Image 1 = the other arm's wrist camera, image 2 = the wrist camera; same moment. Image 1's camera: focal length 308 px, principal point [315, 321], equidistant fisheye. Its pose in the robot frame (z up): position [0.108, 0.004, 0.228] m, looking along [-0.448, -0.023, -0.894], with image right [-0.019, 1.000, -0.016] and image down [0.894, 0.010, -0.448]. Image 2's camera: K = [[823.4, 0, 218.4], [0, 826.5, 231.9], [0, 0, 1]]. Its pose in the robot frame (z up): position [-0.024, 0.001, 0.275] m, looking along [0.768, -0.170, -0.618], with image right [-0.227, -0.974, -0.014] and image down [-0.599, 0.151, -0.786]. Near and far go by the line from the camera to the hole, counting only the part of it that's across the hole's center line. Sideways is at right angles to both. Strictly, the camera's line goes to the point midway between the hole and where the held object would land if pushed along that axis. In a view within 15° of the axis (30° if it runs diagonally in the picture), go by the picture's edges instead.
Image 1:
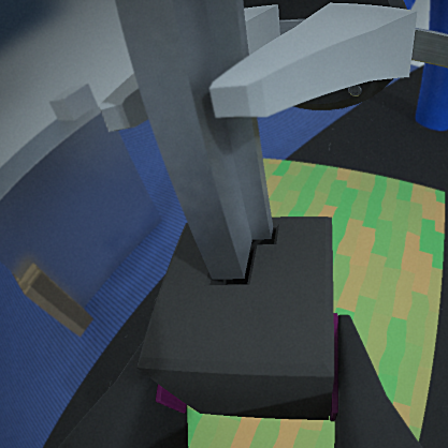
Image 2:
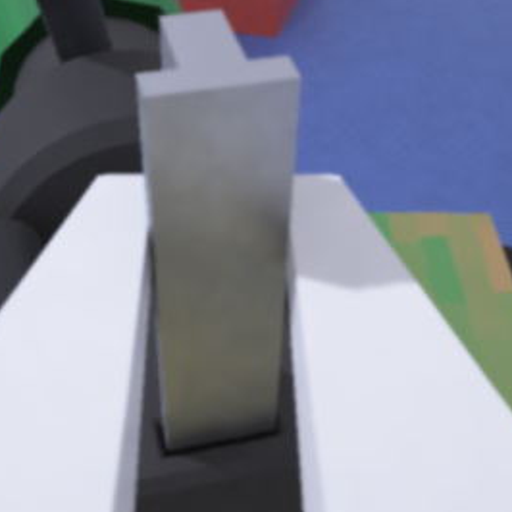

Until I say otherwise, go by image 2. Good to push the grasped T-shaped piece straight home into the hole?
Yes. It's lined up and straight, so push it straight in.

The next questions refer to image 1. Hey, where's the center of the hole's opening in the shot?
[234, 252]

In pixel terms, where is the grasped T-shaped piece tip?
[234, 251]

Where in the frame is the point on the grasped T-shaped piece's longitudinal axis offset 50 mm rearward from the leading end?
[176, 29]

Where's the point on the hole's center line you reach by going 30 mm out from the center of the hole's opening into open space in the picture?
[201, 138]

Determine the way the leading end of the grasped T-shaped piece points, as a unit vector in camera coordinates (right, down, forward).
[0.01, 0.50, 0.86]

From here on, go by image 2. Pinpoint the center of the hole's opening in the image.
[210, 396]

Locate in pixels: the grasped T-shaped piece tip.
[210, 396]

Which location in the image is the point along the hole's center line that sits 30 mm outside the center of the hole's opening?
[208, 260]

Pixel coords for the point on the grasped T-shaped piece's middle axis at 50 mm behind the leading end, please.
[206, 139]

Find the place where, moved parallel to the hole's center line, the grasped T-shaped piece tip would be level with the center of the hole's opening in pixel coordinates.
[210, 397]

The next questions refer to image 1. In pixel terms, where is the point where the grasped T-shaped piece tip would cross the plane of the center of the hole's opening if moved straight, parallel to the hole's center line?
[234, 251]
